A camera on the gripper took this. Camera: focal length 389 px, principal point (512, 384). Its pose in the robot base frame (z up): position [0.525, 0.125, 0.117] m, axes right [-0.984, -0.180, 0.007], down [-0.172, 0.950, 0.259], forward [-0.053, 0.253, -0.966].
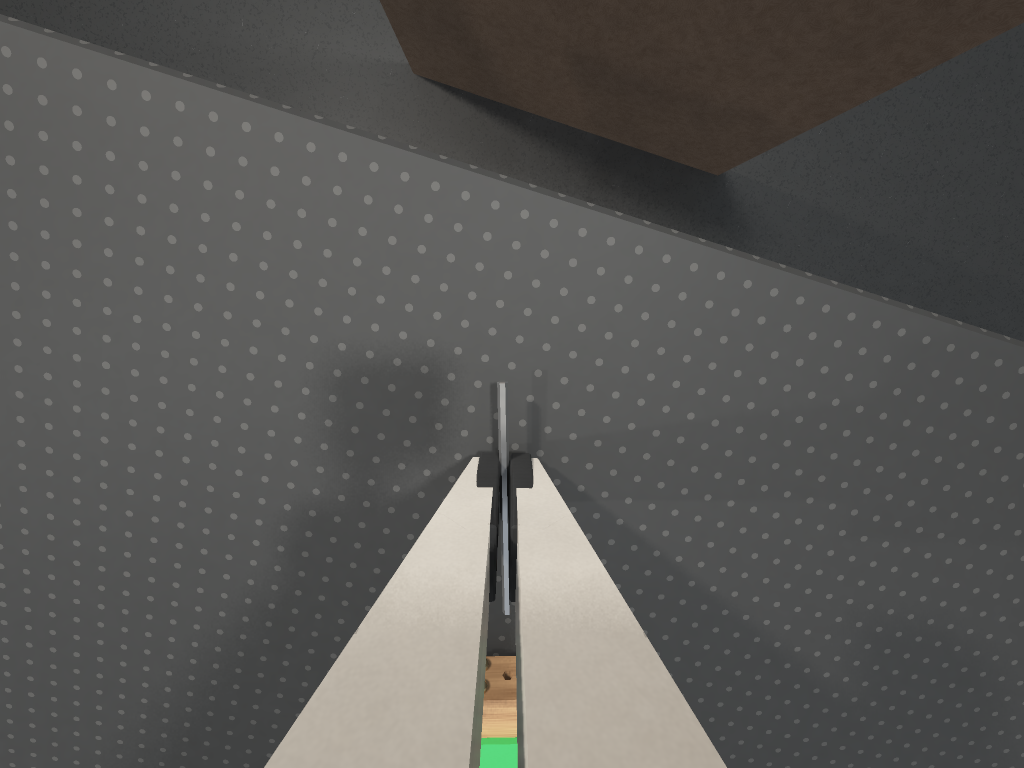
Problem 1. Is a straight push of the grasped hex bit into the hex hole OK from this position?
Yes. It's lined up and straight, so slide it straight in.

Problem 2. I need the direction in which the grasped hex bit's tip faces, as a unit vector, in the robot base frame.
[-0.19, 0.98, 0.00]

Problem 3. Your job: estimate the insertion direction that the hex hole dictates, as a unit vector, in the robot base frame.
[-0.19, 0.98, 0.00]

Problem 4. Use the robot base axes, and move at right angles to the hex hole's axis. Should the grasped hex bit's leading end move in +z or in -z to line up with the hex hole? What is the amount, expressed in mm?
+z, 0.2 mm
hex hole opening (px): (507, 675)
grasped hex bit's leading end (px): (507, 612)
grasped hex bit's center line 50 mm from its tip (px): (504, 480)
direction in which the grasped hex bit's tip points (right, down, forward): [0.01, 0.97, 0.26]
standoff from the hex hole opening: 27.5 mm
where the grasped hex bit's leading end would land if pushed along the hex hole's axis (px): (508, 674)
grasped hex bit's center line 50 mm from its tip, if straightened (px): (504, 480)
